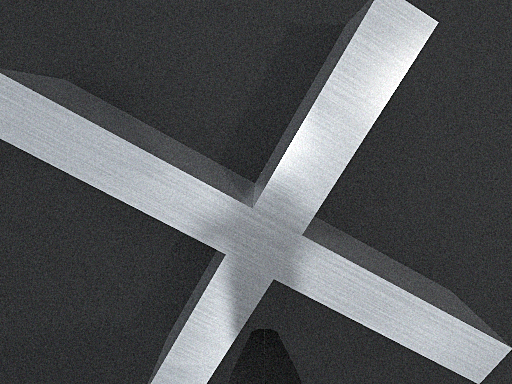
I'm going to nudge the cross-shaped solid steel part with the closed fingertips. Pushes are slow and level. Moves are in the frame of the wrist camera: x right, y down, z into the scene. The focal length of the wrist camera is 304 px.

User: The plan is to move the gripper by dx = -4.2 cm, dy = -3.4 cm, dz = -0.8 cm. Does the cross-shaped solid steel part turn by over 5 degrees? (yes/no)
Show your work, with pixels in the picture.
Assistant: The push goes from (264, 334) to (138, 243).
In the picture, it goes mostly left.
The center of mass is at (263, 225).
The push's line passes below the center of mass.
Pushing left, below the center of mass, turns it clockwise.
Answer: yes
